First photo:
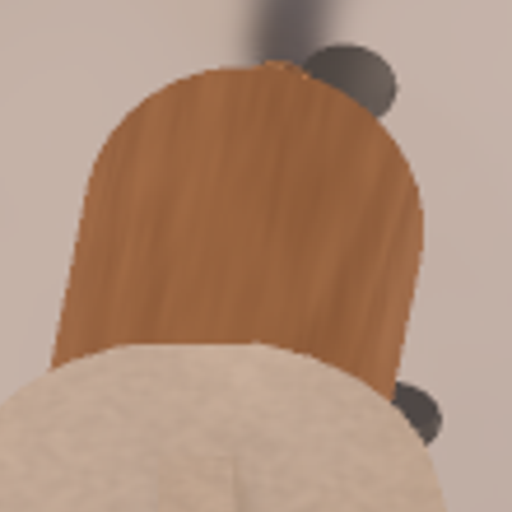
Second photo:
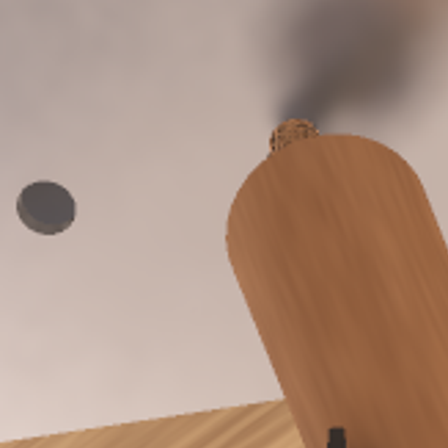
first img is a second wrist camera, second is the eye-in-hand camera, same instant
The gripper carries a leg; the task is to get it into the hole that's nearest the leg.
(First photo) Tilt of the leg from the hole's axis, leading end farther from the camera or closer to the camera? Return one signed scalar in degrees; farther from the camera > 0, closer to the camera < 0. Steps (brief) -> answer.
If it were straight, the leg would be seen about 34° from end-on
It's seen about 21° from end-on
Its back end leans 34 - 21 = 13° closer to the camera, so its leading end points farther from the camera
Answer: 13
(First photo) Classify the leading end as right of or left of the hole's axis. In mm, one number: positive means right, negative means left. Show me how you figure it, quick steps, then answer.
Leading end at (278, 99), hole at (347, 86)
Gap along the axis ≈ 2.8 mm
Pushed straight in, it lands at (282, 77)
Its miss has a component of 65.4 px left
Scale that way ≈ 14.38 px/mm
Offset = 65.4 / 14.38 = 4.5 mm
Answer: -4.5
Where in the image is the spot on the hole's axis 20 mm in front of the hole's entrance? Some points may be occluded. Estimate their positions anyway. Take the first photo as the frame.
(325, 259)
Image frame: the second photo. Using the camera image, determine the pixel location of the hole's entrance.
(294, 168)
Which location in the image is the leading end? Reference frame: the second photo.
(294, 141)
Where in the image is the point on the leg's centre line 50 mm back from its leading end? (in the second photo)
(384, 366)
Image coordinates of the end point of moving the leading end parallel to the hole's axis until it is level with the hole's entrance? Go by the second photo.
(295, 132)
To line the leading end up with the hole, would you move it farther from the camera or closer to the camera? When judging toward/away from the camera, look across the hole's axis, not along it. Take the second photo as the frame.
Farther
